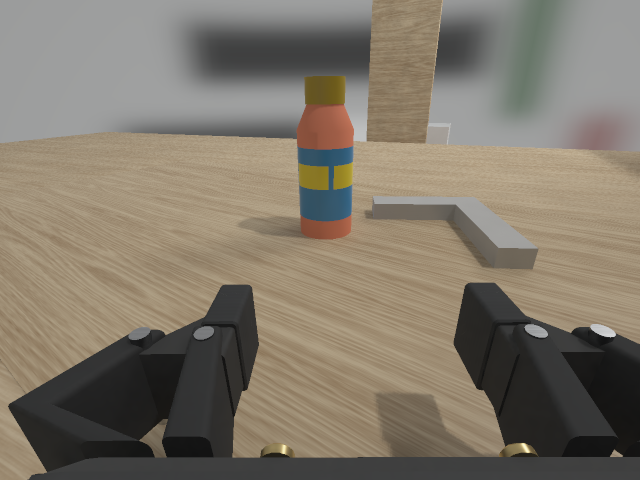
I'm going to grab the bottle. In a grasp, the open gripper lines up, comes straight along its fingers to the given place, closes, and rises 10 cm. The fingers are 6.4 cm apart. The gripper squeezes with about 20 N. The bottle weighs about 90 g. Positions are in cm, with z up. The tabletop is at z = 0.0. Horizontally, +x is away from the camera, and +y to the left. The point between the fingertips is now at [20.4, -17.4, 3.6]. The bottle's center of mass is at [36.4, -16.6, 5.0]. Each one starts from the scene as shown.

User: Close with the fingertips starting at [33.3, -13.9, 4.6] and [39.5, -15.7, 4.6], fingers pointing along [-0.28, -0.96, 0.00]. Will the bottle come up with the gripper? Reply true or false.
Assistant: false

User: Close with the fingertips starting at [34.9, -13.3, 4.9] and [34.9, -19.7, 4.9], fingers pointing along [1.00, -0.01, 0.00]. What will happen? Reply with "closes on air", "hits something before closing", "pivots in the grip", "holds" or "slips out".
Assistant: slips out

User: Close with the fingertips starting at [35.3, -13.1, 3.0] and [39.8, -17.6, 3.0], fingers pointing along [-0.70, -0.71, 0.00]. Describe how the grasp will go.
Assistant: A finger catches its edge, and pushes it aside.
